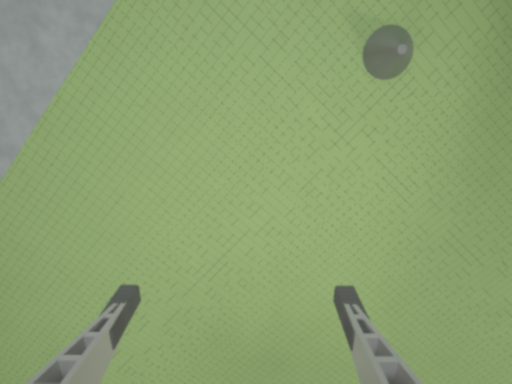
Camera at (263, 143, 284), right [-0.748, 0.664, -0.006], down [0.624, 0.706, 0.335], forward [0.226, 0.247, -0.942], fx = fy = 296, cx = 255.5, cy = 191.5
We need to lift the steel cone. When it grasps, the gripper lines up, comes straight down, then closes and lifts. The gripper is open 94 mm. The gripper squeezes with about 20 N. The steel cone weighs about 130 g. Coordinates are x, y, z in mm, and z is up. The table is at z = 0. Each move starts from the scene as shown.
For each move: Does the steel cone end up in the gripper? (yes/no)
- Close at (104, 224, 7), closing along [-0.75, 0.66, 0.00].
no
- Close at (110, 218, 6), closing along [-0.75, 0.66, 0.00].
no
